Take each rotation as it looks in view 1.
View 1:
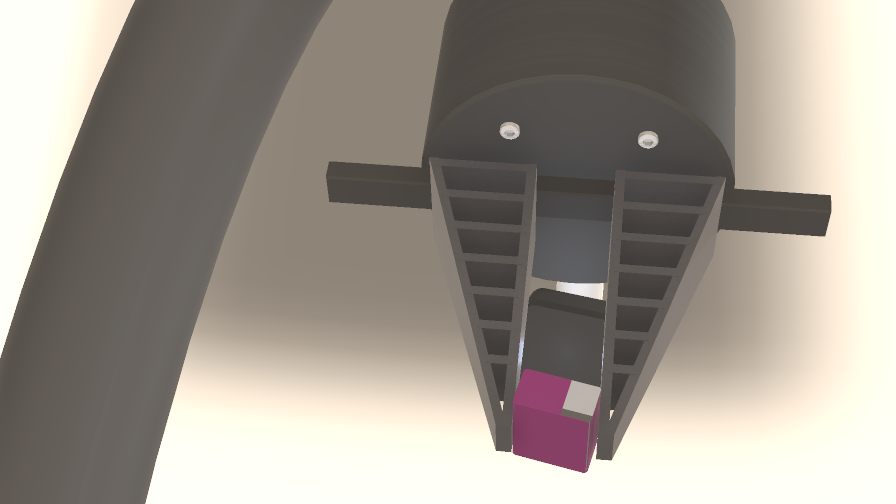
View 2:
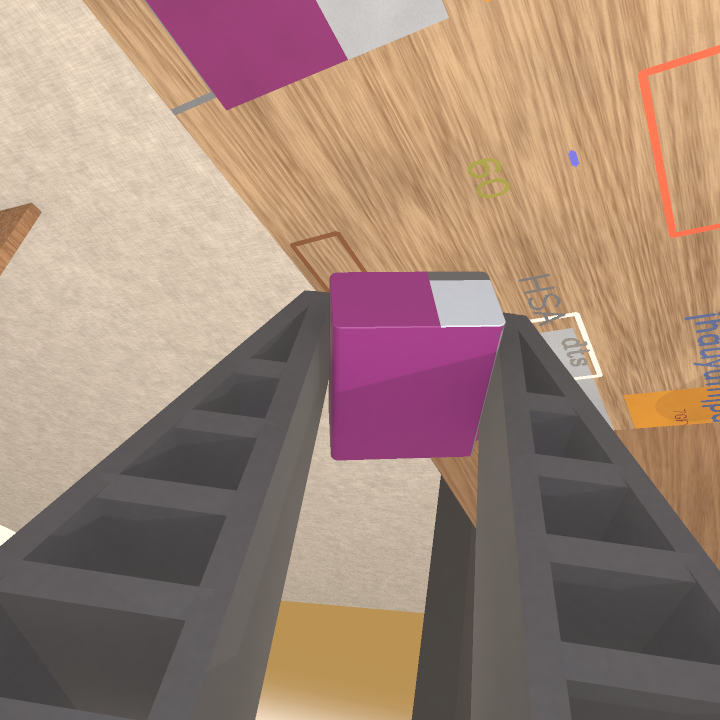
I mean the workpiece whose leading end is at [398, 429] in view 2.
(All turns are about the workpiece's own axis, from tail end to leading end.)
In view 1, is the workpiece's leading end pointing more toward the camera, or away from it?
Toward

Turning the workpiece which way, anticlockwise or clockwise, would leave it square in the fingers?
Anticlockwise

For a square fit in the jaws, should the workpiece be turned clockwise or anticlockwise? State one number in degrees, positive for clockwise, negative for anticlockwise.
-12
